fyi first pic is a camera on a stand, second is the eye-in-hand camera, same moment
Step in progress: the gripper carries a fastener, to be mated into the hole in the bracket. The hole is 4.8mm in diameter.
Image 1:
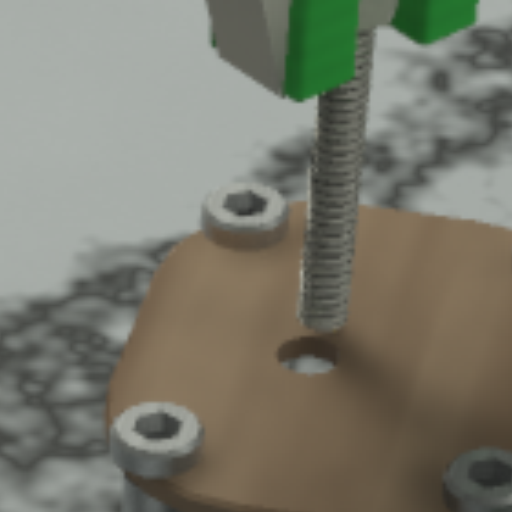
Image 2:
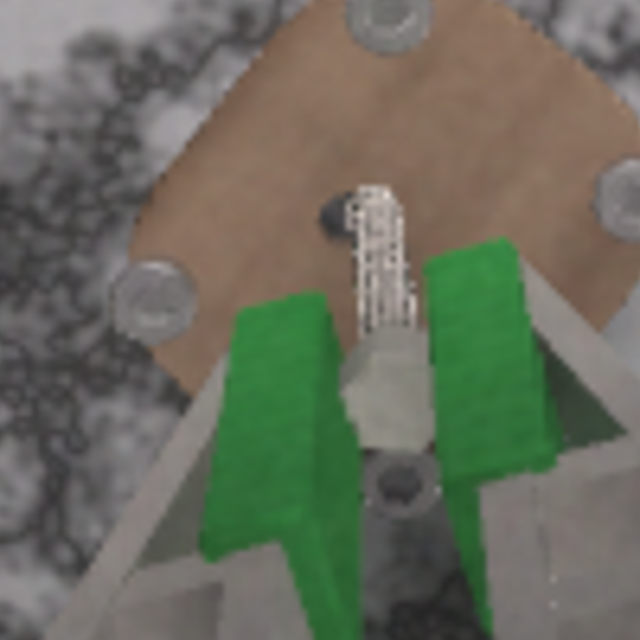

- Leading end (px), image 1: (321, 318)
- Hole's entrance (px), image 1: (308, 355)
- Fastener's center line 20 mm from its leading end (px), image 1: (343, 91)
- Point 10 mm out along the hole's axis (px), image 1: (311, 246)
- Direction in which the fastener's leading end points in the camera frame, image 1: [-0.11, 0.85, 0.52]
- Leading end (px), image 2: (373, 207)
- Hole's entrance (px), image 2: (348, 222)
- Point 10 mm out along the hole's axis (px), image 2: (343, 277)
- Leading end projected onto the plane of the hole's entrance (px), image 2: (374, 199)
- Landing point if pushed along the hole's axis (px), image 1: (321, 335)

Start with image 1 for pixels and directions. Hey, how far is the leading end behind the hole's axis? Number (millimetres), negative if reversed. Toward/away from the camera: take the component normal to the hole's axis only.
2.7

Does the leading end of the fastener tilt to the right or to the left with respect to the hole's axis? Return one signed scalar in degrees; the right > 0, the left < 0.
-3

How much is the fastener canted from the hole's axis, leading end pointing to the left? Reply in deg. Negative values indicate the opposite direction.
3

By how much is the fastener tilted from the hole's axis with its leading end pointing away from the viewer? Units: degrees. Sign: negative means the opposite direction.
-3
